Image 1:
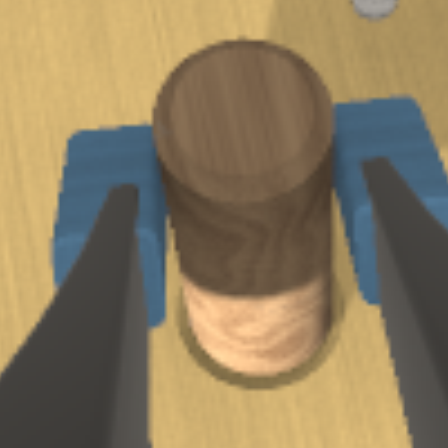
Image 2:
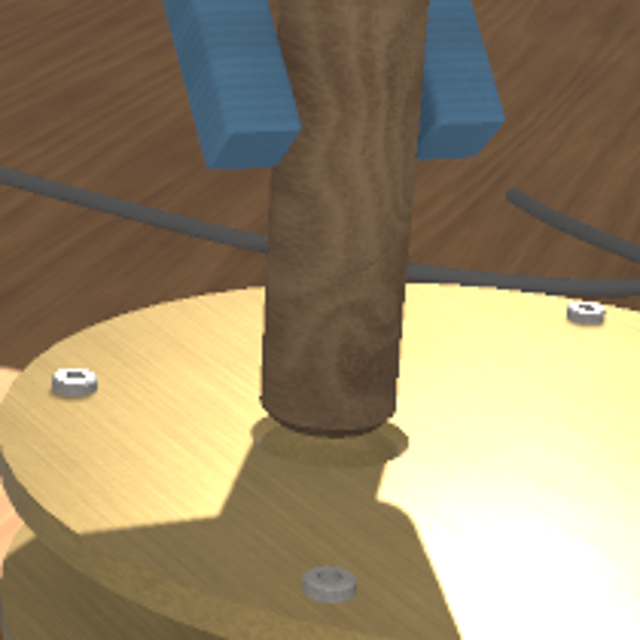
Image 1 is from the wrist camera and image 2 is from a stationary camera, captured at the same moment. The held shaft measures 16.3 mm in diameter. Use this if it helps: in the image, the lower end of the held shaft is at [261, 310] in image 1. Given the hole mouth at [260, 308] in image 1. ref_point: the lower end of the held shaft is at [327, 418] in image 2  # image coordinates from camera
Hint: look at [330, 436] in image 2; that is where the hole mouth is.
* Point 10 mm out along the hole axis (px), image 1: [257, 277]
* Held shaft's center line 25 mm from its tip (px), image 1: [253, 224]
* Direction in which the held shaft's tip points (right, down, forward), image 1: [0.07, 0.45, 0.89]
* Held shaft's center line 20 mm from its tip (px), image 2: [337, 255]
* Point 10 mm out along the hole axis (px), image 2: [335, 357]
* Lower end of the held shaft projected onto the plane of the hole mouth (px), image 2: [326, 434]
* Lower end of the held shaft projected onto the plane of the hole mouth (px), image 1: [262, 316]
